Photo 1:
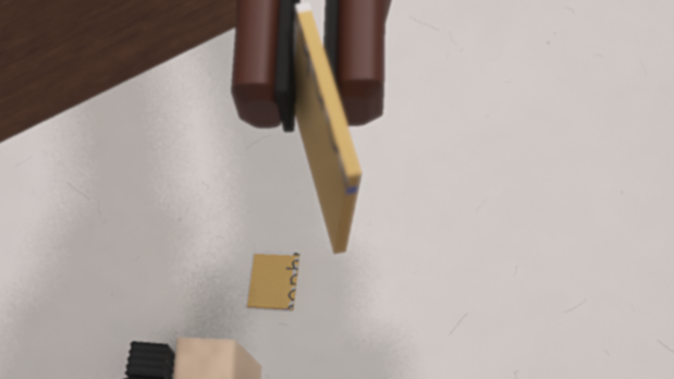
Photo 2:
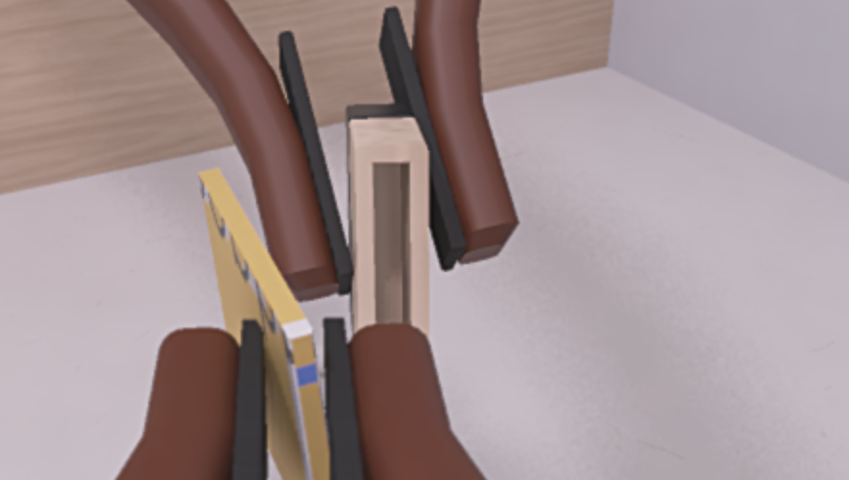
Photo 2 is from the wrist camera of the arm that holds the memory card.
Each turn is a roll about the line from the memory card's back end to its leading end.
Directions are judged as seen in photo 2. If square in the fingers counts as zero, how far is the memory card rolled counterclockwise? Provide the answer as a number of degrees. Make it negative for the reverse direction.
6
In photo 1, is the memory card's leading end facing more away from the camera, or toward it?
Toward
